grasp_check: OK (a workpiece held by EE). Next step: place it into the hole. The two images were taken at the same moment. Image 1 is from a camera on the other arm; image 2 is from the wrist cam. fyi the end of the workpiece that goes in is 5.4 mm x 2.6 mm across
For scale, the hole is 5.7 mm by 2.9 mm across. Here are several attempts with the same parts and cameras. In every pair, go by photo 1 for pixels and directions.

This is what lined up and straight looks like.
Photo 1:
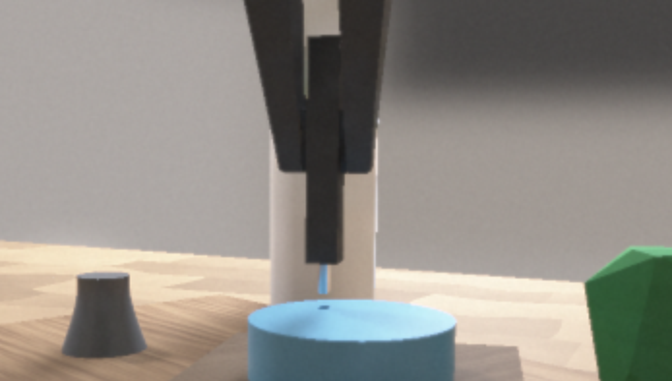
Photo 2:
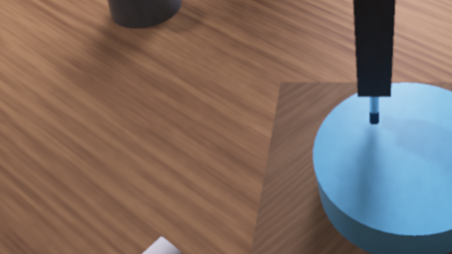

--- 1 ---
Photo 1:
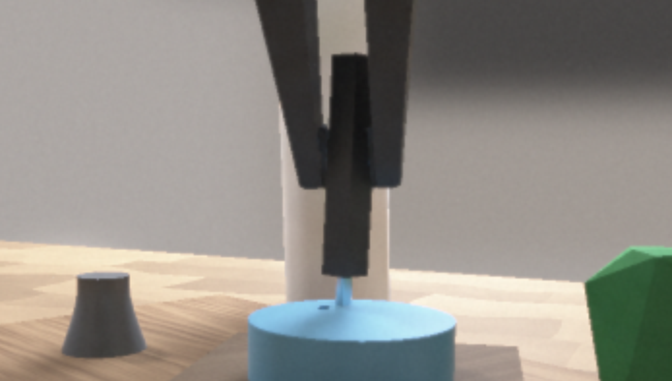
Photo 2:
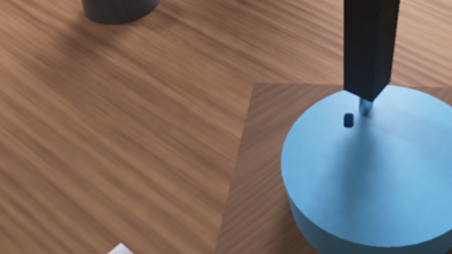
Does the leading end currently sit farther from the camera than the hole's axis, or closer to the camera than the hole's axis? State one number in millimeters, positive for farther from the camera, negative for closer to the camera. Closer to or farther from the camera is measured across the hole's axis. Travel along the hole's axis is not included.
+3.3
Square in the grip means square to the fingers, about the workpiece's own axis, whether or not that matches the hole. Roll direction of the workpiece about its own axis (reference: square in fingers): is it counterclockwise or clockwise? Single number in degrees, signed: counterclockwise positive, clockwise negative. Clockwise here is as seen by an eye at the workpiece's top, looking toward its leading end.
-29.6
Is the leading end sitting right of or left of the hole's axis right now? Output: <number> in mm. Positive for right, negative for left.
+5.4
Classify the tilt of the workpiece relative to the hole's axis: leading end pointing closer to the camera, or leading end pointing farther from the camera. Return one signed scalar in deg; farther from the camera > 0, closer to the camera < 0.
-0.7
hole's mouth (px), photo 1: (324, 307)

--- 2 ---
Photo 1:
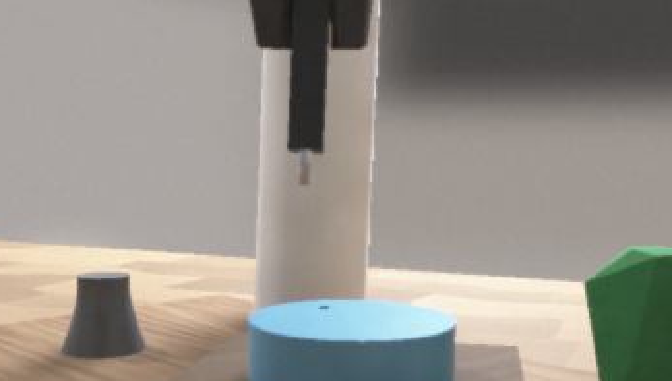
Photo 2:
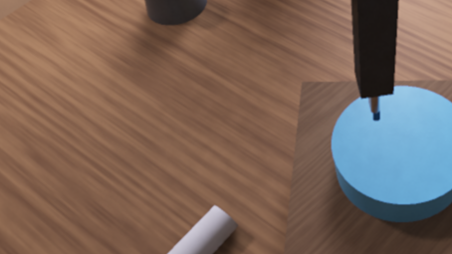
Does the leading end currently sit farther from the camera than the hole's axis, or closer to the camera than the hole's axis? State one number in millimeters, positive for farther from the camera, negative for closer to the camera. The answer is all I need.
-24.2
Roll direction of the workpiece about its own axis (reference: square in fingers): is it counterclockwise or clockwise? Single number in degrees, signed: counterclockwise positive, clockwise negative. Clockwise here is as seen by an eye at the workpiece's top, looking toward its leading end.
+11.0
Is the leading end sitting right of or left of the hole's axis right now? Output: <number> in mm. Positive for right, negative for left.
-5.4
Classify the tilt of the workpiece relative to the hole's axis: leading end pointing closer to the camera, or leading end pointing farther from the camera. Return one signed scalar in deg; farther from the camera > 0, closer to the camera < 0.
-4.8
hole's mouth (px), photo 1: (324, 307)

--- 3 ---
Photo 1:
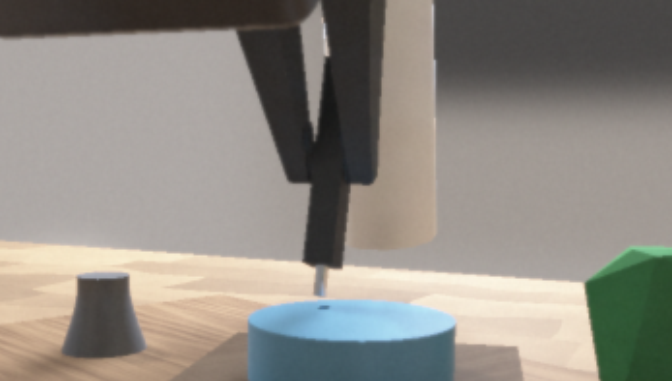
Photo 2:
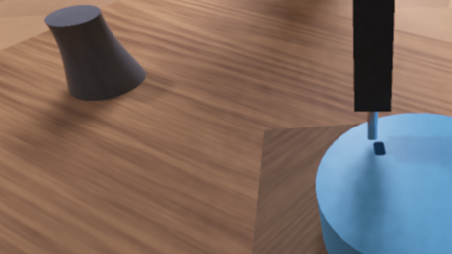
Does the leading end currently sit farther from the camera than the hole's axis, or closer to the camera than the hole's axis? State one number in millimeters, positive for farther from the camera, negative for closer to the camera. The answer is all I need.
+1.9
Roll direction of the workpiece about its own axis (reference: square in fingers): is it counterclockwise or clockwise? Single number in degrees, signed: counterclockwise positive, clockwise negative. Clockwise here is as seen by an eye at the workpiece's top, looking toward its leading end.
+0.1
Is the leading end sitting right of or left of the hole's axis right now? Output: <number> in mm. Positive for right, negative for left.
-1.3
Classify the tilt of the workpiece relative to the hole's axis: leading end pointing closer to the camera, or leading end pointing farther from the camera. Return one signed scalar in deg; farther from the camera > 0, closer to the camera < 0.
-15.2
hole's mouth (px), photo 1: (324, 307)

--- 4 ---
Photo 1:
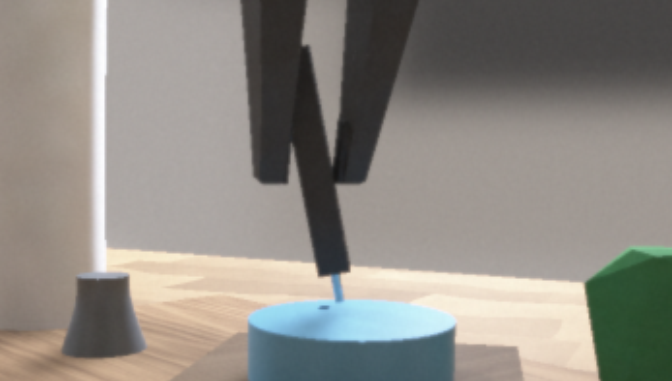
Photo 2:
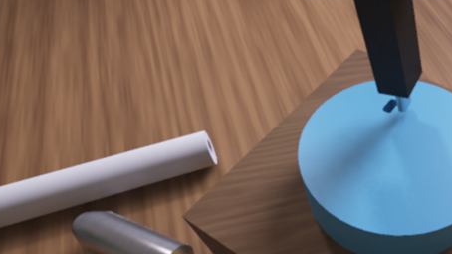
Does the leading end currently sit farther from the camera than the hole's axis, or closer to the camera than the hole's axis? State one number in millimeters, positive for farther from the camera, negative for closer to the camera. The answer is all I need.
-0.3
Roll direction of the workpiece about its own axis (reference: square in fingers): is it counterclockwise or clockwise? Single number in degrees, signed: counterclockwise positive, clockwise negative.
-25.1
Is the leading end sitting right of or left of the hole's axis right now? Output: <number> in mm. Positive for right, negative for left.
+4.4
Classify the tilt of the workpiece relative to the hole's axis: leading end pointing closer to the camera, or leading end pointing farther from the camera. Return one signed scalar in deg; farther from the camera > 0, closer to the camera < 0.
+4.5
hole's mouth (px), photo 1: (324, 307)
